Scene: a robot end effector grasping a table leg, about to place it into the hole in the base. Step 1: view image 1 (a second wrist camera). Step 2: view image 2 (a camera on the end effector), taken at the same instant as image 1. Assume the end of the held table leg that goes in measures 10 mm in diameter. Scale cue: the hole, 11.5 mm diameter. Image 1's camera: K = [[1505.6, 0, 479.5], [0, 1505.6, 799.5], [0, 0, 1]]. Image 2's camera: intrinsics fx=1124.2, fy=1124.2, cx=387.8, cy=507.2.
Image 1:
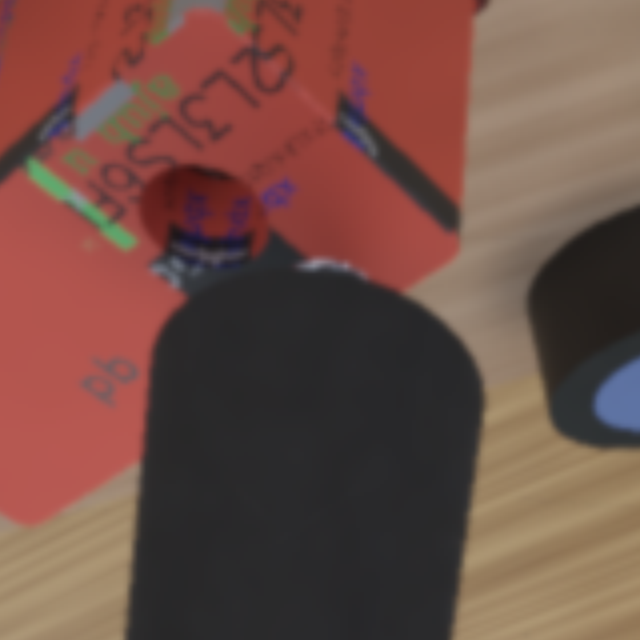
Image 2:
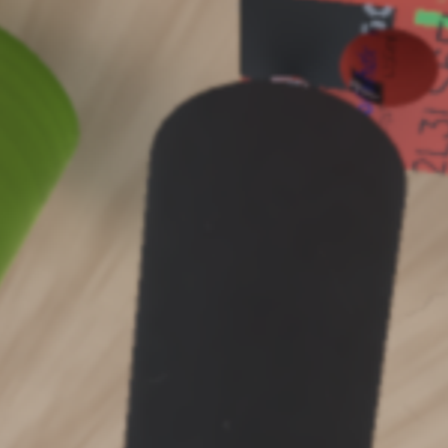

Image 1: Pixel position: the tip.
x=330, y=298
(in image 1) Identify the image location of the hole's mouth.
x=203, y=218
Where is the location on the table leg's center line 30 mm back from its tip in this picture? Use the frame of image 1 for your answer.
x=298, y=569
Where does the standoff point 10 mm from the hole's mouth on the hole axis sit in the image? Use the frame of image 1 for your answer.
x=189, y=302
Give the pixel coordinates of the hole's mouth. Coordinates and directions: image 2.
x=389, y=69
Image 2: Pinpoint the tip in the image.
x=287, y=107
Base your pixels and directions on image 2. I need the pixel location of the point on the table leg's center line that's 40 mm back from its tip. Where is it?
x=255, y=393
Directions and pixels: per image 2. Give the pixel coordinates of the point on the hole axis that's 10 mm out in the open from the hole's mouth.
x=386, y=132
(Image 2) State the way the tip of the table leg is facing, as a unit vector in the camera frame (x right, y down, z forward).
[0.04, -0.89, 0.46]
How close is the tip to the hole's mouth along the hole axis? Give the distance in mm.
3.3 mm
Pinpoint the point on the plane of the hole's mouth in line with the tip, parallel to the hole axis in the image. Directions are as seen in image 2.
x=289, y=88
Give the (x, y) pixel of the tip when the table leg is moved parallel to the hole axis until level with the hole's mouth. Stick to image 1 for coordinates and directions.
x=333, y=272
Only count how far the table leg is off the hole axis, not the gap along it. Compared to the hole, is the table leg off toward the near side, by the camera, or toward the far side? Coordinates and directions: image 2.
Toward the far side, 4.5 mm.
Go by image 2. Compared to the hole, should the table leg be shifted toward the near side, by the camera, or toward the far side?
Toward the near side, 4.5 mm.
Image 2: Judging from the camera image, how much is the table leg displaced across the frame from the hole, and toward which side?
11.5 mm toward the left
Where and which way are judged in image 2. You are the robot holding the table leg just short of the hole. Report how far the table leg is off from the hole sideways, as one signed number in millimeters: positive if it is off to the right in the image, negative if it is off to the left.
-11.5 mm
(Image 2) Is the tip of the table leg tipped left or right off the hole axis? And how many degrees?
0 deg
